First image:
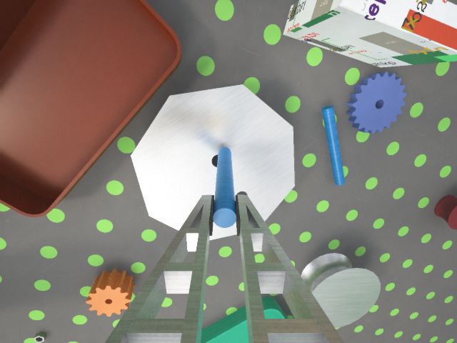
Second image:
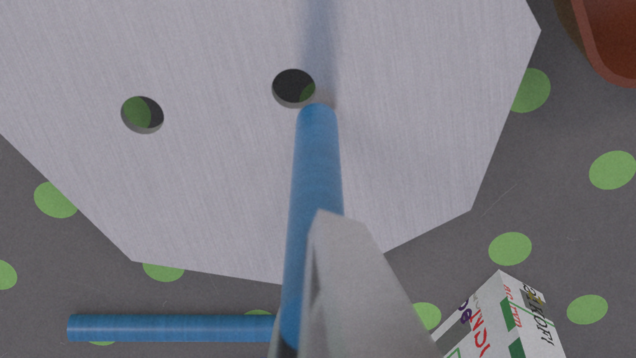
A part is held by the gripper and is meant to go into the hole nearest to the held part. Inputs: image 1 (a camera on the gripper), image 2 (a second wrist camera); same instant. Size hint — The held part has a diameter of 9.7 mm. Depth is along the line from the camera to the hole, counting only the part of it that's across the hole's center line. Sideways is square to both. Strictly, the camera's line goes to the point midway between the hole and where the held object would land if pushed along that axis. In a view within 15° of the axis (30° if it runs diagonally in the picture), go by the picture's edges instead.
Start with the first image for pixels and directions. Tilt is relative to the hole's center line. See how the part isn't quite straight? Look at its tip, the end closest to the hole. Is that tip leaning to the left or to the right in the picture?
Right
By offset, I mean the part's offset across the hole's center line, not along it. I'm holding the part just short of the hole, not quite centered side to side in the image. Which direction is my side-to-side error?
Rightward.
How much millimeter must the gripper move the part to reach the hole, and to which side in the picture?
7 mm to the left
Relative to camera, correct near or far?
Far
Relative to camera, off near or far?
Near
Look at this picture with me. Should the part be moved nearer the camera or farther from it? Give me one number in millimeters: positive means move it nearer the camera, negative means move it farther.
-5 mm
